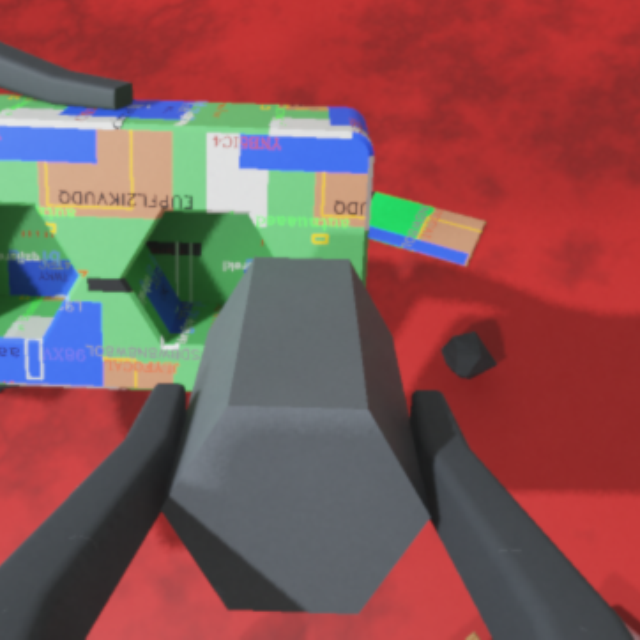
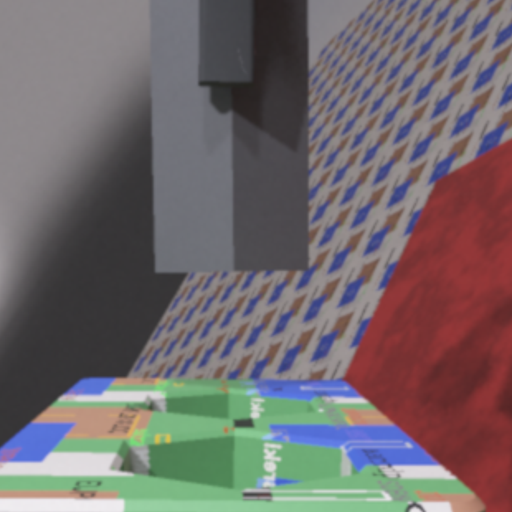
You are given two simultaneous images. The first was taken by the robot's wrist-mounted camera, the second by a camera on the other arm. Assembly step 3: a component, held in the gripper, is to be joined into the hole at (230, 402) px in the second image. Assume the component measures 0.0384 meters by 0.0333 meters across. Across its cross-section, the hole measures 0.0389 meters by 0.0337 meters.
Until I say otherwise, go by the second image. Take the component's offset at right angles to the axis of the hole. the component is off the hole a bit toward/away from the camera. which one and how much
away, 22.5 mm

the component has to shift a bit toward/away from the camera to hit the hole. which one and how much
toward, 22.5 mm

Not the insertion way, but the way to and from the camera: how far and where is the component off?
22.5 mm too far from the camera
